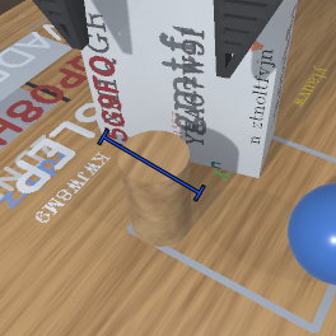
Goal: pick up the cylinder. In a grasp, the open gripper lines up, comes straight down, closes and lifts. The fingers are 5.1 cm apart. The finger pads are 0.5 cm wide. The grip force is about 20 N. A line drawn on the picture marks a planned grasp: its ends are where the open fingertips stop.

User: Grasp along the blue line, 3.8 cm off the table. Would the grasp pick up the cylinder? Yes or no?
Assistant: Yes
